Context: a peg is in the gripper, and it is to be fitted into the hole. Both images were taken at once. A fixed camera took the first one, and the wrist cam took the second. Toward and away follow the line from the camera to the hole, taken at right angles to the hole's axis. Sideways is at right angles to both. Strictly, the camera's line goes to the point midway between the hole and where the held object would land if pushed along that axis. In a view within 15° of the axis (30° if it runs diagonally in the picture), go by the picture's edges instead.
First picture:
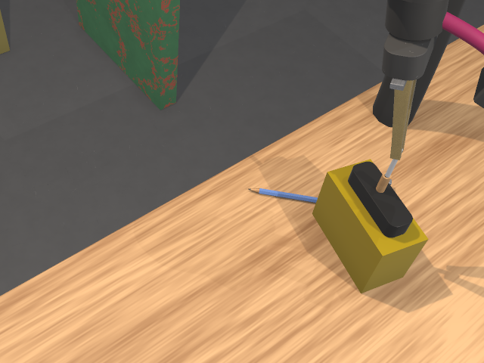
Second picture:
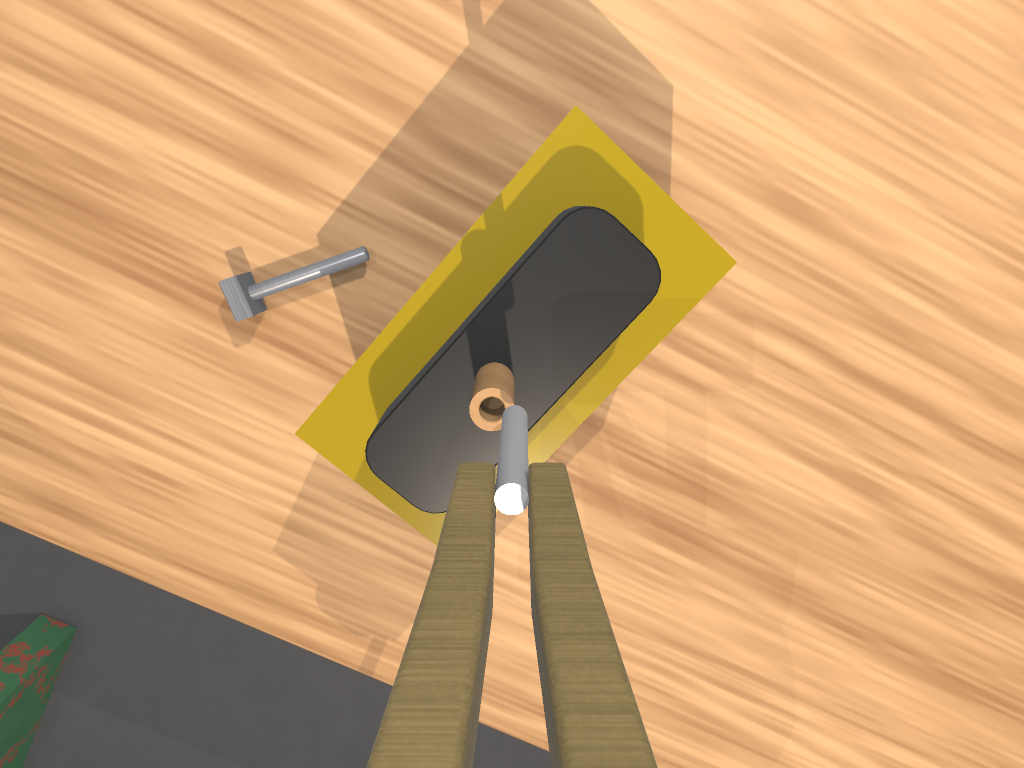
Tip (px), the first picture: (387, 175)
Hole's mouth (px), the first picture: (387, 175)
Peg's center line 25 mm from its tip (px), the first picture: (394, 161)
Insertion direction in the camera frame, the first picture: [-0.11, 0.61, 0.78]
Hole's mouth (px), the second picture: (492, 409)
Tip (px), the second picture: (514, 417)
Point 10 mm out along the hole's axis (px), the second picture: (490, 423)
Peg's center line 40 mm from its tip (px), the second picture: (512, 488)
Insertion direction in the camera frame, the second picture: [0.00, -0.26, 0.97]
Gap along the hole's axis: 0.006 m
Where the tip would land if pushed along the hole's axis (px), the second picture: (514, 409)
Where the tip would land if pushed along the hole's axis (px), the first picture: (385, 178)
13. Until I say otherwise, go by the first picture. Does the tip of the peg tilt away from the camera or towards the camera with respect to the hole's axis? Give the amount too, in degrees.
Towards, 1°
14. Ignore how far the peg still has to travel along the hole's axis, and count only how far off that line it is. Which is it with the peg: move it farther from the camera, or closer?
Move it farther from the camera, 5 mm.
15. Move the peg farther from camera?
Yes
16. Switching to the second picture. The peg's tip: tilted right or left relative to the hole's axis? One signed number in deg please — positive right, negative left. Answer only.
1
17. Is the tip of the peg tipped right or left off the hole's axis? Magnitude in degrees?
Right, 1°
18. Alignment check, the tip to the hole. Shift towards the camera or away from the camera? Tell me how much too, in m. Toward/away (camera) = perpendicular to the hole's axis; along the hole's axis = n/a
0.000 m
